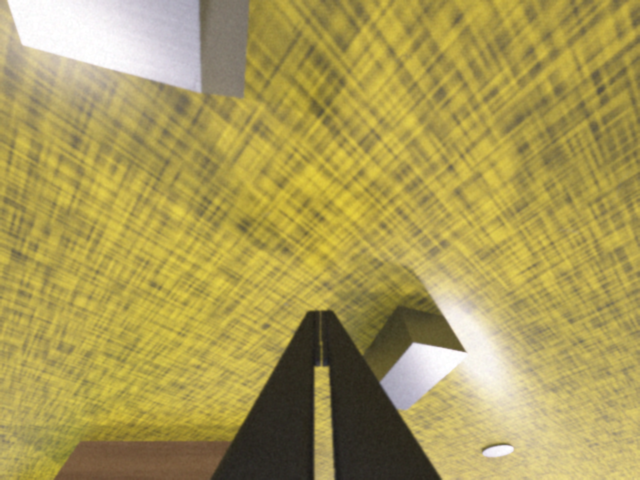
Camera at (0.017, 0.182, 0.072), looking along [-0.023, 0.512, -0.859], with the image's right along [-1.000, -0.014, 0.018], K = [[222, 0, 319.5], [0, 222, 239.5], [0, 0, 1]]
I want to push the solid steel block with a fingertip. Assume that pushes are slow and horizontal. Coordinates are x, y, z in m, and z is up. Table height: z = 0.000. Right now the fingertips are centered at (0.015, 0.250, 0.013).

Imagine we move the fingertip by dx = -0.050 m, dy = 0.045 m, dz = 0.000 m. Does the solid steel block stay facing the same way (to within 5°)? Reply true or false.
false

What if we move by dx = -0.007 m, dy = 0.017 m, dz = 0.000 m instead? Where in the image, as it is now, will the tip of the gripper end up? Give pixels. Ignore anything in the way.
(337, 341)
